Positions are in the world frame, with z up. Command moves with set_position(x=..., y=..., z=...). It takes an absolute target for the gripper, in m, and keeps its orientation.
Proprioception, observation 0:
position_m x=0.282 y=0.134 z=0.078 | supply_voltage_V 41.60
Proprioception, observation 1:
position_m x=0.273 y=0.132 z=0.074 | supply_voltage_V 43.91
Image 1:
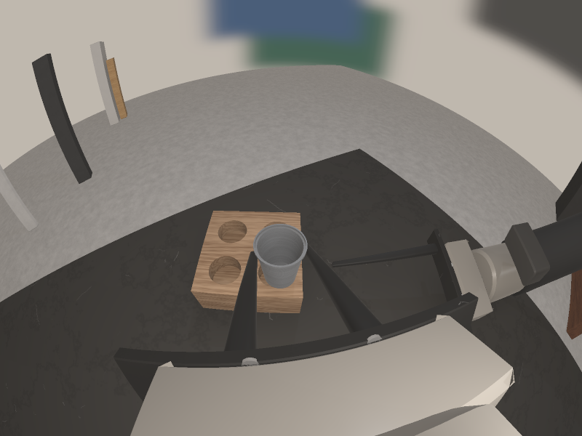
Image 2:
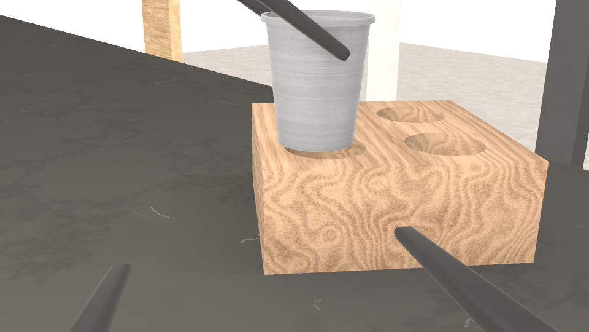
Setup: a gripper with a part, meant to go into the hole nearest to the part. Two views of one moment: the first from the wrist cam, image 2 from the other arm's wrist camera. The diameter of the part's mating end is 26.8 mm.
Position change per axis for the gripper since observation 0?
x=-0.009 y=-0.002 z=-0.004
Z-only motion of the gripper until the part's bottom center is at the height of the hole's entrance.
set_position(x=0.273, y=0.132, z=0.070)
